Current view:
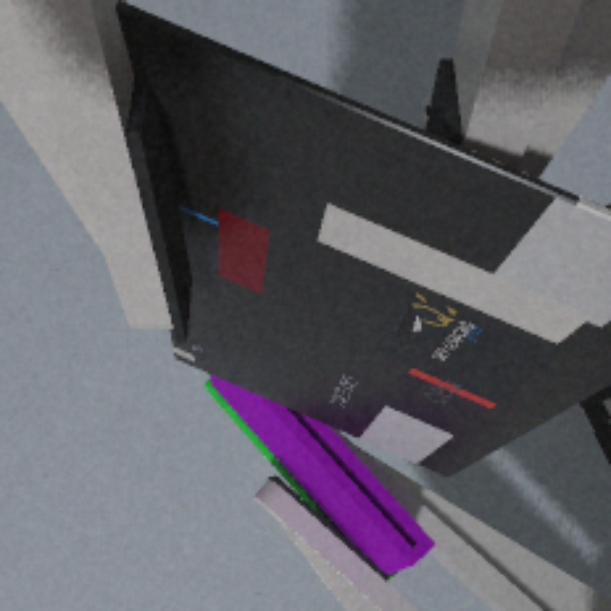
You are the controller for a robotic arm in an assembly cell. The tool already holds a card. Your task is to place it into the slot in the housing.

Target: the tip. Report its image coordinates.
x=312, y=416
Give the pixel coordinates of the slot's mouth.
x=314, y=433
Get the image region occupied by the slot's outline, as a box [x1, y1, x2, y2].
[220, 330, 413, 543]
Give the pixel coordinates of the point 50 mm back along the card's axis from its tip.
x=360, y=316
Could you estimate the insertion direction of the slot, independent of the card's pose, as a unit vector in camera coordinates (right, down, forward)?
[-0.04, 0.27, 0.96]
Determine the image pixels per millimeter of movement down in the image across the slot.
5.3
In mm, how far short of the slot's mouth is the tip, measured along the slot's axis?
Hard to tell from nearly end-on: about 1 to 16 mm. A side view would help.
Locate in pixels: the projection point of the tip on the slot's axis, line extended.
x=315, y=429
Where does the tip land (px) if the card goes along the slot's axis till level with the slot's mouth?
x=310, y=420
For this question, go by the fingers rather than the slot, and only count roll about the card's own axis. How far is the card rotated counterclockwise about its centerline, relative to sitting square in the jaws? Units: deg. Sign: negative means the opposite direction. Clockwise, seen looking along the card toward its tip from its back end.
-23
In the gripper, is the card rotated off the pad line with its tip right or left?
Left
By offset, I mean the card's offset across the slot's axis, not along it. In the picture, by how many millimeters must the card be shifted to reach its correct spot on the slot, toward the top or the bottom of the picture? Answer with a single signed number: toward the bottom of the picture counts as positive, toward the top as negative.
+2.4 mm
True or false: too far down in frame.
False
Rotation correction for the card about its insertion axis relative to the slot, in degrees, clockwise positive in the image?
+26
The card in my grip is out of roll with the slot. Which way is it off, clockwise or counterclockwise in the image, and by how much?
Counterclockwise, by 26°.
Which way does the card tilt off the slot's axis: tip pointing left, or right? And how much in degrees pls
Left, 3 deg
